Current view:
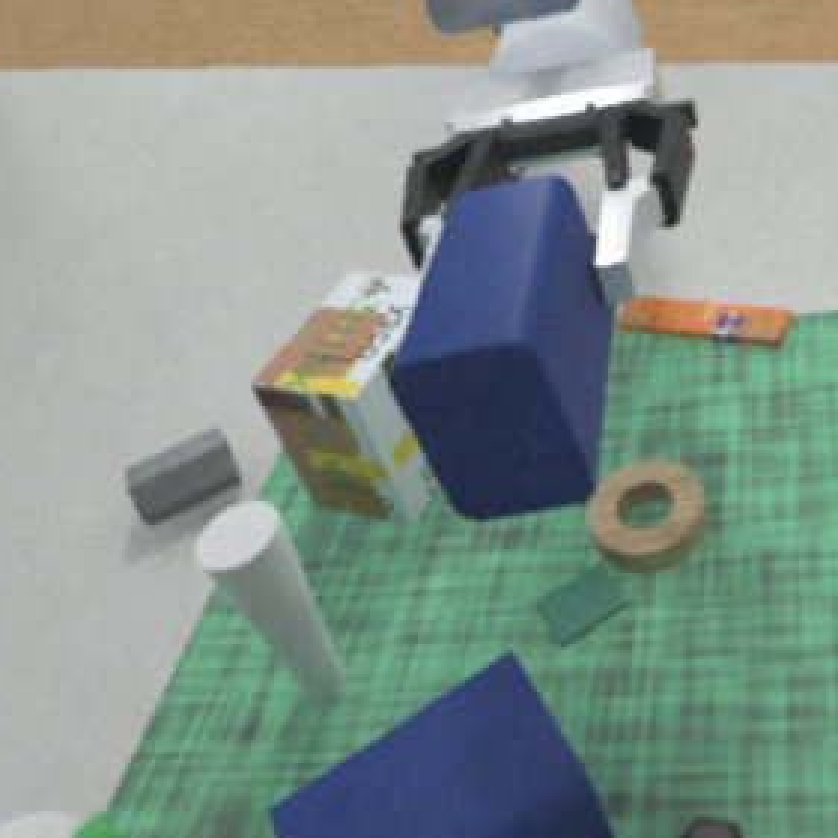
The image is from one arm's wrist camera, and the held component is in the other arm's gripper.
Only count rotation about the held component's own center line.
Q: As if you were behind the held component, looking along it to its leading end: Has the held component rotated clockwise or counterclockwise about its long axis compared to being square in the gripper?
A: Clockwise
